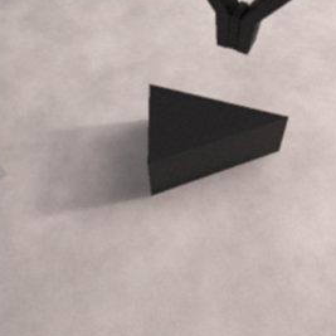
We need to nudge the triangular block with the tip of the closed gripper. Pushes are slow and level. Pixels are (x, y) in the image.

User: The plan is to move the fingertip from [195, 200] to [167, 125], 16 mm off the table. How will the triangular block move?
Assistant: It slides, and turns clockwise by about 55° (seen from above).
